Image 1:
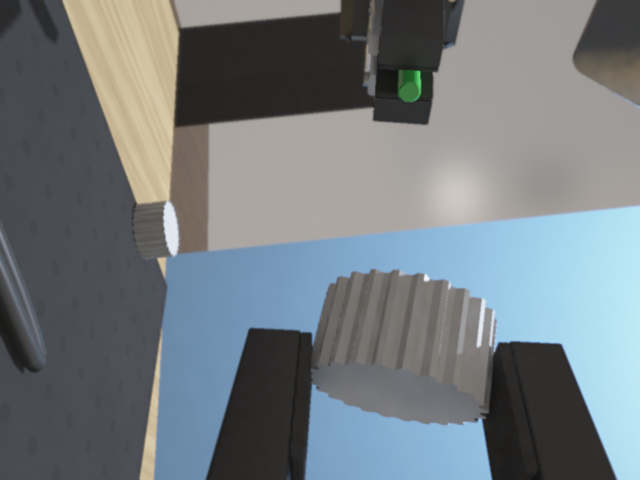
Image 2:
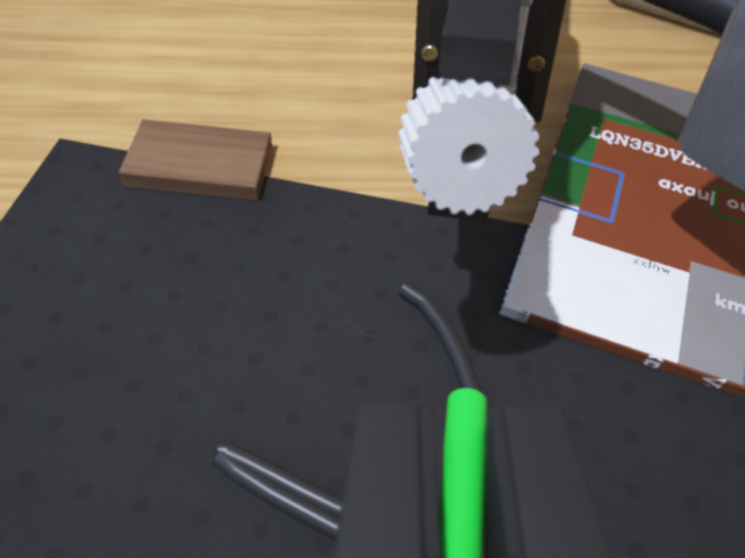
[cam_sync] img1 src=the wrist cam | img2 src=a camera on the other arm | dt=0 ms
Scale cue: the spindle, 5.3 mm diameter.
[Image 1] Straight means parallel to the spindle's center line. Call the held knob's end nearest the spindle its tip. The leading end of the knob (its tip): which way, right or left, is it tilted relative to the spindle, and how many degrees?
Right, 9°
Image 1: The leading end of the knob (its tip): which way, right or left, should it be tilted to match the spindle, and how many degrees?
Left, 9°
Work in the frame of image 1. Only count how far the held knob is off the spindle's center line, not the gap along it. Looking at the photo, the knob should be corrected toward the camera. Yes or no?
Yes
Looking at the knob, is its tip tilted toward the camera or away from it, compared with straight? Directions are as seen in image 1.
toward
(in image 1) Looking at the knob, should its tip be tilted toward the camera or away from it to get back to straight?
away
